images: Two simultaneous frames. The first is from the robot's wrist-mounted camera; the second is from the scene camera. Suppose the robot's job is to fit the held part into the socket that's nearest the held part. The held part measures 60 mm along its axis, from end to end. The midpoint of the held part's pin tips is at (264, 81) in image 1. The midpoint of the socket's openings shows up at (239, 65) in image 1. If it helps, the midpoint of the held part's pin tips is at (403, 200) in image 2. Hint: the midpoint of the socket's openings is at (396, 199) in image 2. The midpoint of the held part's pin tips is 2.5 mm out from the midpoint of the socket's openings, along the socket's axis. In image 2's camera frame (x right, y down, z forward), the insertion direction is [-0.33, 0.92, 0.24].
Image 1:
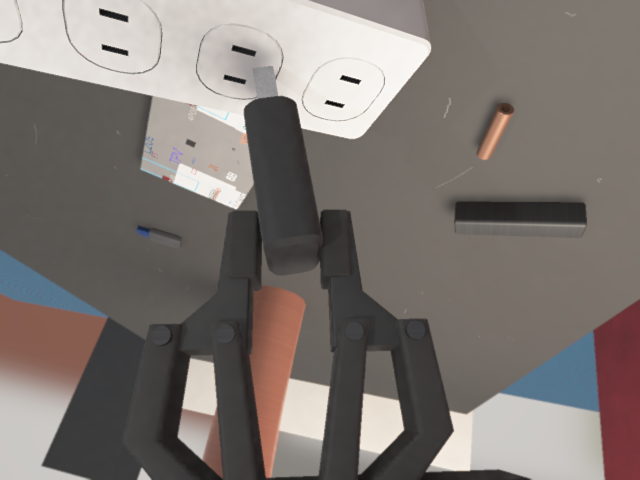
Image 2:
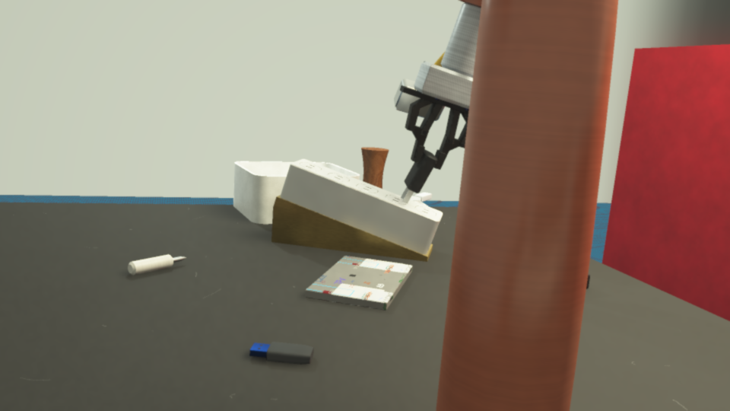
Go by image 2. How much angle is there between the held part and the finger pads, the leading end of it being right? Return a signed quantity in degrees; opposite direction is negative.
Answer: -9
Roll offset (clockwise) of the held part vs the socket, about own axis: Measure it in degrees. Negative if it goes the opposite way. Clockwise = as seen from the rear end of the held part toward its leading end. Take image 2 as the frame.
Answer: -20
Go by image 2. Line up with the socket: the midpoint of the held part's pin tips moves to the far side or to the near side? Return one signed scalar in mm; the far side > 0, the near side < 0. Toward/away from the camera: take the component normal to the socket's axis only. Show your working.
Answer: Image 2: leading end at (403, 200), socket at (396, 199)
Image 1: leading end at (264, 81), socket at (239, 65)
Let g be the gap along the axis, d the offset away from image 2's camera, and s the offset to the right in image 2
s ≈ 8.3 mm
In image 2 it looks 2.0 mm out along the axis: 0.98 g + 0.21 d = 2.0
In image 1 it looks 3.8 mm out along the axis: 0.73 g - 0.68 d + 0.07 s = 3.8
Solving: g = 2.5 mm, d = -2.1 mm
Final answer: 2.1
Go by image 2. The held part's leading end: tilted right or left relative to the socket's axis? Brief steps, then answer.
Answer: Leading end at (403, 200)
50 mm back along its center line: (425, 161)
If it were straight, that would be at (419, 158)
The difference has a component of 7.0 px right
At about 0.91 px/mm, that's 7.0 / 0.91 = 7.7 mm
Its rear end leans asin(7.7 / 50) = 9° that way, so its leading end points left
Final answer: left
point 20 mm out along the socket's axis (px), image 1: (237, 118)
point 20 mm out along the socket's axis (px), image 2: (402, 183)
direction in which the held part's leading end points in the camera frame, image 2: [-0.46, 0.85, 0.25]
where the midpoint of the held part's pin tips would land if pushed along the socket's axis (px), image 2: (403, 202)
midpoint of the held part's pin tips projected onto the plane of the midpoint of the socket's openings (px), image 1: (264, 75)
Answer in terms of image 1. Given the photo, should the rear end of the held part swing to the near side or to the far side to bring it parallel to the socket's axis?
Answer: near side
